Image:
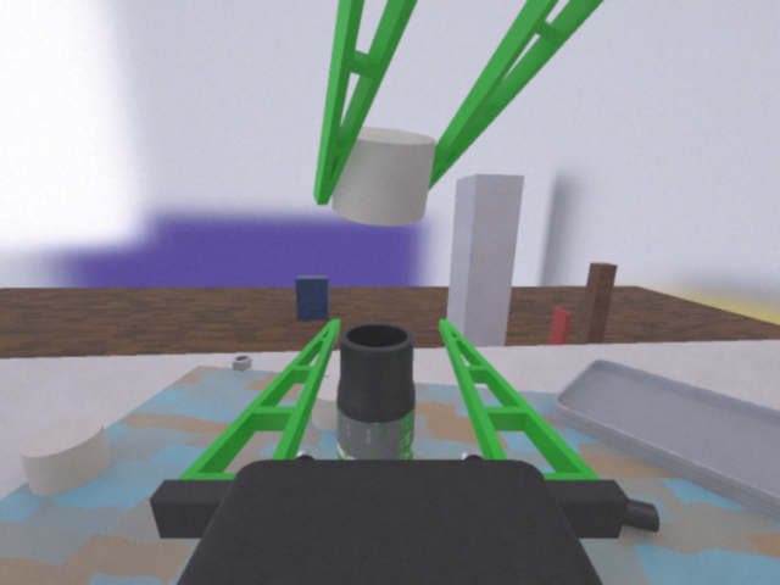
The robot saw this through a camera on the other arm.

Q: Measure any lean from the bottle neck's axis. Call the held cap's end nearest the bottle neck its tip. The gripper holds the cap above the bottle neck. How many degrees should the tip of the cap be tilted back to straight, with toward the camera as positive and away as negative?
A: +18.7°
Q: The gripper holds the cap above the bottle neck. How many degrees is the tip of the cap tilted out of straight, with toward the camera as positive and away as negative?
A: -18.7°
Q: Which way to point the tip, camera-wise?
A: Toward the camera.
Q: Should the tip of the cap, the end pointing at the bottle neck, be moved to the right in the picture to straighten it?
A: Yes
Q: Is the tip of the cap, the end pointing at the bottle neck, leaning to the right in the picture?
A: No
